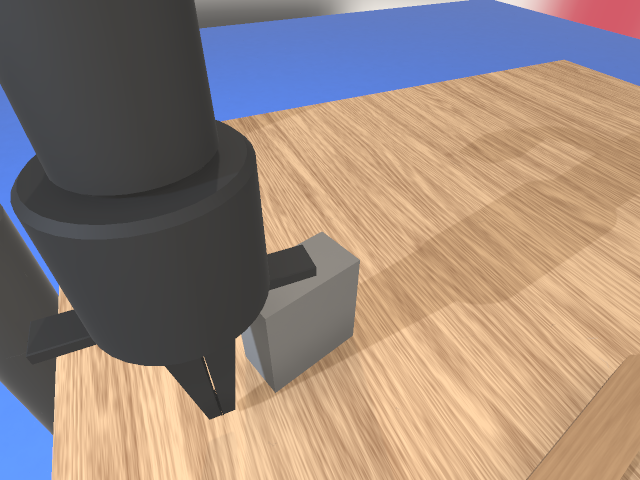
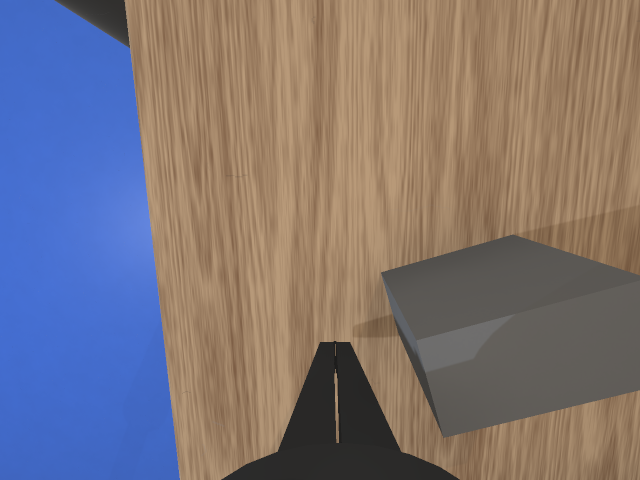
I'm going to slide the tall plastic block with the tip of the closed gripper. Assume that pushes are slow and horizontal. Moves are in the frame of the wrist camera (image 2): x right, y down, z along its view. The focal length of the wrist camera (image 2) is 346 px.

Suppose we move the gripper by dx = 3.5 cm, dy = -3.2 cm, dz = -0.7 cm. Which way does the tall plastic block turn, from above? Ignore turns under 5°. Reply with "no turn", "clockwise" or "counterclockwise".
clockwise
